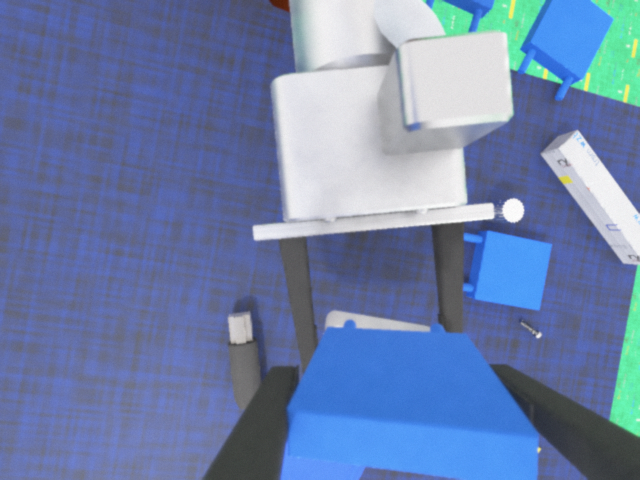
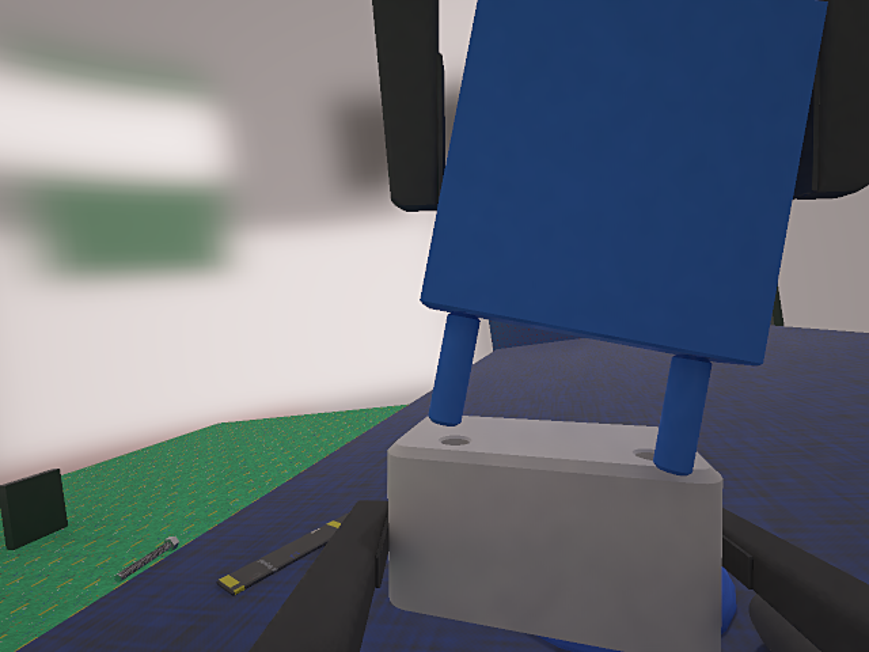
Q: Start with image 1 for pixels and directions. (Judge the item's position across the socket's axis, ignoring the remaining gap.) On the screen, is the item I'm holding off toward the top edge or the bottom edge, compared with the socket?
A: top
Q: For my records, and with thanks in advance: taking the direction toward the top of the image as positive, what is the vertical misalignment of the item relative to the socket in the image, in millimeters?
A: +11 mm
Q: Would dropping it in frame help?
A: Yes
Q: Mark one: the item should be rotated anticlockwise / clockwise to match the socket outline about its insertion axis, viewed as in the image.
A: clockwise
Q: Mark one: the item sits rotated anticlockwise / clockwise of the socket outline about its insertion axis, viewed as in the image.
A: anticlockwise
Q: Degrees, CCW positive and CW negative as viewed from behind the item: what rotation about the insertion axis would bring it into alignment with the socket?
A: -10°
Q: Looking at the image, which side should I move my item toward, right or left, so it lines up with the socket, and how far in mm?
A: Left, 1 mm
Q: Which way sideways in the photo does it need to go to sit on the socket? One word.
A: left
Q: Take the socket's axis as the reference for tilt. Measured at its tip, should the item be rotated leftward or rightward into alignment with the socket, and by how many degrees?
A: Leftward, 11°
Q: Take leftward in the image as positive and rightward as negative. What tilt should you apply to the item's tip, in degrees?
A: 11°
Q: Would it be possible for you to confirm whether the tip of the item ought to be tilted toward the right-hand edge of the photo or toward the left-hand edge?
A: It ought to be tilted toward the left-hand edge.
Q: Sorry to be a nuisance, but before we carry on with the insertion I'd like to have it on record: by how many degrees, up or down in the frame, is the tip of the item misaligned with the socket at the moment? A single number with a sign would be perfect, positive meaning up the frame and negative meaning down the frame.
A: +3°
